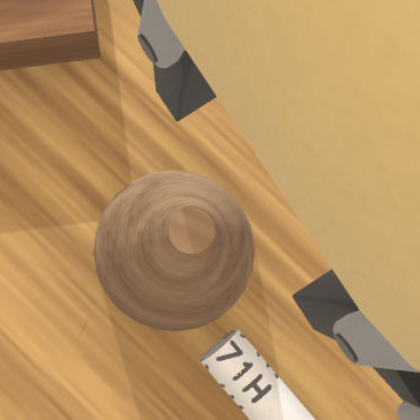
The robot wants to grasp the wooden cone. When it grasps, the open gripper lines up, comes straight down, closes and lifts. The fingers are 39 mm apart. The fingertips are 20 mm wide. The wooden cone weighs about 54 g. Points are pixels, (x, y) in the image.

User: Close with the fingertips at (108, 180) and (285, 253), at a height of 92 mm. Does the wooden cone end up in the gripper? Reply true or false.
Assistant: true
